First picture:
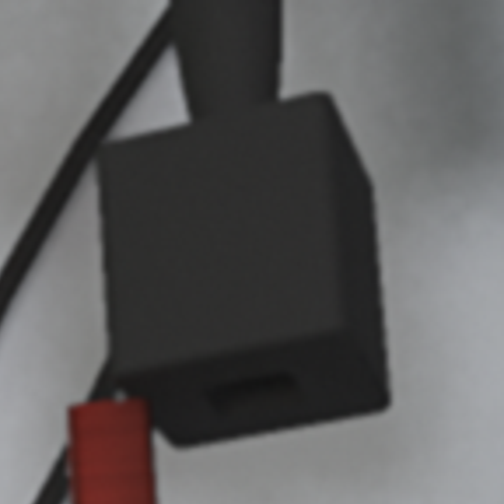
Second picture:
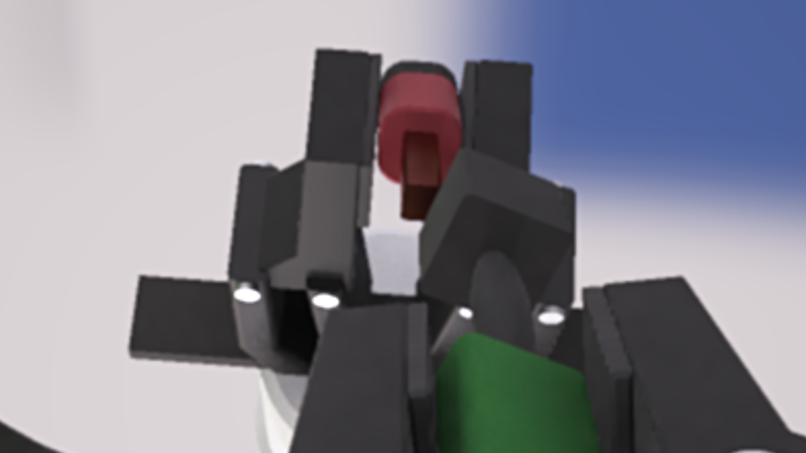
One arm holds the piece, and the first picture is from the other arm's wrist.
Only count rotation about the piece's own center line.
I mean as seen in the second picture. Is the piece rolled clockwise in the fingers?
Yes
